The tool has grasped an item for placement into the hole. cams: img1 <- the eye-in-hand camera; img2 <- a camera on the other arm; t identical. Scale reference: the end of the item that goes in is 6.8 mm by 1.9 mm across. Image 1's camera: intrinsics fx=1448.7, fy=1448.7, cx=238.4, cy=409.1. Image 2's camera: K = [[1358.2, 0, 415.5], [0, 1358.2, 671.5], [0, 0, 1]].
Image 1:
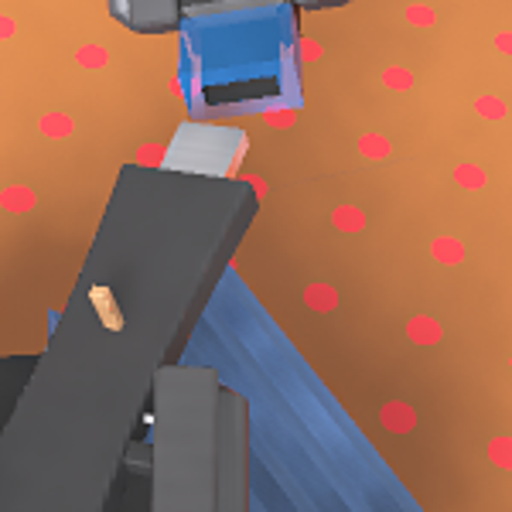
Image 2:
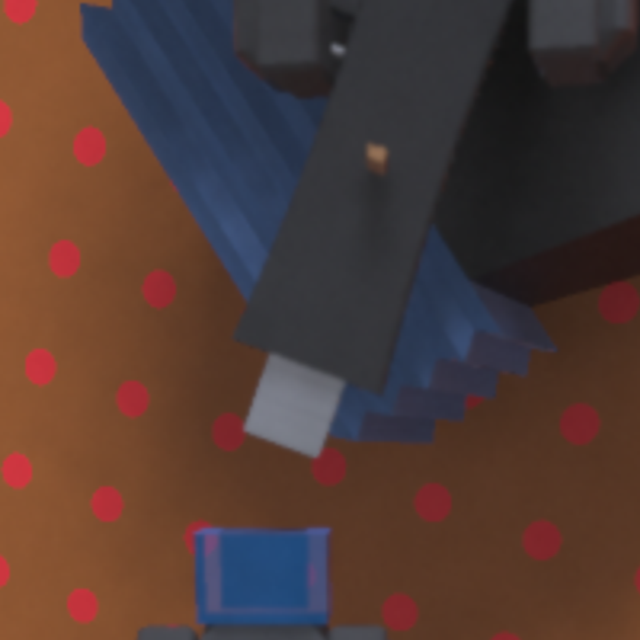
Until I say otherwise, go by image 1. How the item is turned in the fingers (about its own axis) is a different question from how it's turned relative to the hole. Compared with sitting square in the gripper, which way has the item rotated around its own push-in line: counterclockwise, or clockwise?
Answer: It has rotated counterclockwise, by 14 degrees.

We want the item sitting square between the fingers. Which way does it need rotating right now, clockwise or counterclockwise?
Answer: It needs rotating clockwise, by 14°.

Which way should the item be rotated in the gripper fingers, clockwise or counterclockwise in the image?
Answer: Clockwise

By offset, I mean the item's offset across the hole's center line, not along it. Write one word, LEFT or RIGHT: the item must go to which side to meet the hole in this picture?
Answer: RIGHT

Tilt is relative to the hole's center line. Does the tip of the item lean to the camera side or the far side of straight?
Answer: It leans to the camera side, by 5°.

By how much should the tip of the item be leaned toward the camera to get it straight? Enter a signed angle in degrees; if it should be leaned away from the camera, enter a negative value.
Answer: -5°

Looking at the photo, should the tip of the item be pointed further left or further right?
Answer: It should be pointed further left.

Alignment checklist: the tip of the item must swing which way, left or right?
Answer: left

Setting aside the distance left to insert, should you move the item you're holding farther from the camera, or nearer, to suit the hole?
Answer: Farther

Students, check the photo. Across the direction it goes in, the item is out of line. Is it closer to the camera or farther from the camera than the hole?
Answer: Closer
